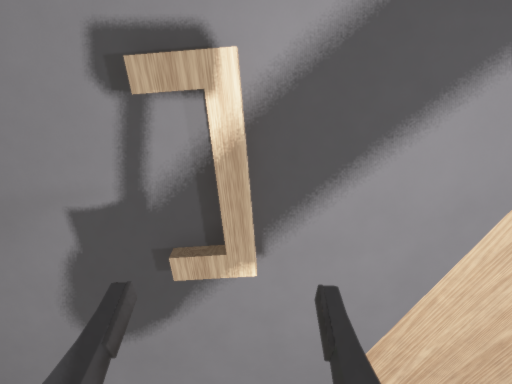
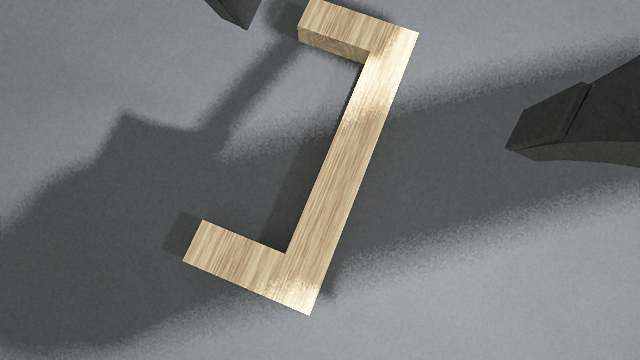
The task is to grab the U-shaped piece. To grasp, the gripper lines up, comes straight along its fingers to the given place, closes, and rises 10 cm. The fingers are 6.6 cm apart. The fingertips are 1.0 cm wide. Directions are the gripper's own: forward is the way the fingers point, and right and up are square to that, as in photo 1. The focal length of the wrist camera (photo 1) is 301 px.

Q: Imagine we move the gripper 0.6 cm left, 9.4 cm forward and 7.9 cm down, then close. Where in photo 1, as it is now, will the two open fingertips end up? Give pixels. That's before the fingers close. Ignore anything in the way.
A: (190, 243) and (276, 244)

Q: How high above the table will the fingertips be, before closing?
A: -0.9 cm

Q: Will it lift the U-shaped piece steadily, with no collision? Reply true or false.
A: false

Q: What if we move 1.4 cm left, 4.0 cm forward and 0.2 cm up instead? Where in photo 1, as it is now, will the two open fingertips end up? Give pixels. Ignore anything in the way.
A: (132, 210) and (274, 212)

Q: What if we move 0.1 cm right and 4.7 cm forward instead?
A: (169, 205) and (304, 207)

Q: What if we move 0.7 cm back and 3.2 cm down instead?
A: (146, 349) and (306, 352)

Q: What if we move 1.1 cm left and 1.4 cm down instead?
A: (114, 309) and (282, 311)

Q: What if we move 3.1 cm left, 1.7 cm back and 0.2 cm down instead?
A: (24, 337) and (227, 340)
